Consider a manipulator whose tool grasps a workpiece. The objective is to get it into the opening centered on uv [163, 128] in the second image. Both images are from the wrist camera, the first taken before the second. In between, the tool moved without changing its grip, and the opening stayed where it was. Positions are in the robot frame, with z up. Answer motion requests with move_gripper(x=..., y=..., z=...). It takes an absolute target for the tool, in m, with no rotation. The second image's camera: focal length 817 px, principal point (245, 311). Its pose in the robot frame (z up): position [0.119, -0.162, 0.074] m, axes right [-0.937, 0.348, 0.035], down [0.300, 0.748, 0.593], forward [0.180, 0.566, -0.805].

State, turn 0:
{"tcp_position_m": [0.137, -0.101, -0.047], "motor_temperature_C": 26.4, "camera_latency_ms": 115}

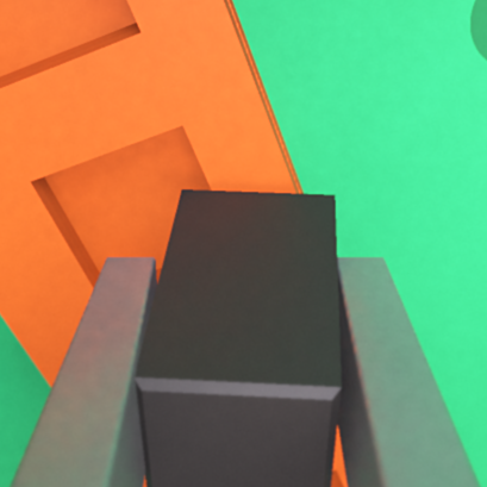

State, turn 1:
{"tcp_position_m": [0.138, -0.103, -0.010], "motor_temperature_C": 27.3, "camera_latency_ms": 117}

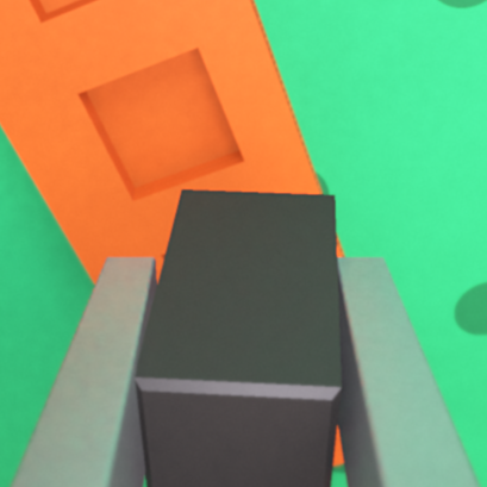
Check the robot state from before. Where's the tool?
[0.138, -0.103, -0.010]

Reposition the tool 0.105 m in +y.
move_gripper(x=0.138, y=0.002, z=-0.010)

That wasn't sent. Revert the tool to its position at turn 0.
move_gripper(x=0.137, y=-0.101, z=-0.047)

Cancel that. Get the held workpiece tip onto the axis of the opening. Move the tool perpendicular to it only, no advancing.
move_gripper(x=0.152, y=-0.110, z=-0.010)
